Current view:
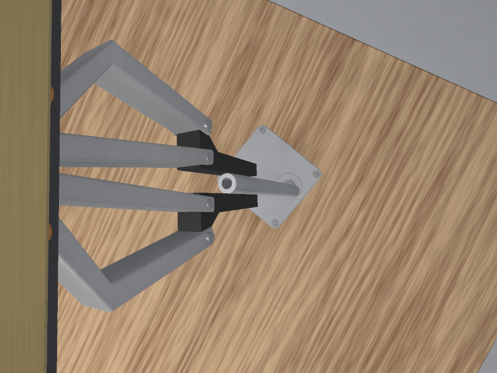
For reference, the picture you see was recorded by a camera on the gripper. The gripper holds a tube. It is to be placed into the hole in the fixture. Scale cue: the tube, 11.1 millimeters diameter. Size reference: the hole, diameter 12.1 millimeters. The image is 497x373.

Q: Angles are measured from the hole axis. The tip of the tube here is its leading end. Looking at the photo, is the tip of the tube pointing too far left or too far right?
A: It's pointing too far right.
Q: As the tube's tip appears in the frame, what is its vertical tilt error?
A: Tip tilted down
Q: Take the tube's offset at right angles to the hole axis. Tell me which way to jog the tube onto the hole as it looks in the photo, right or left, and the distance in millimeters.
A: Left, 3.7 millimeters
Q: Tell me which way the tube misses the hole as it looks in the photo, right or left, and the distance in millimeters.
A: Right, 3.7 millimeters
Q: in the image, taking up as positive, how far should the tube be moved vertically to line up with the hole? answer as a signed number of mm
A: +4.3 mm
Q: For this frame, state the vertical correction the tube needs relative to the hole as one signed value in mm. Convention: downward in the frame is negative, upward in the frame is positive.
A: +4.3 mm
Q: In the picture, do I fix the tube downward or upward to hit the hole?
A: Fix it upward in the picture.
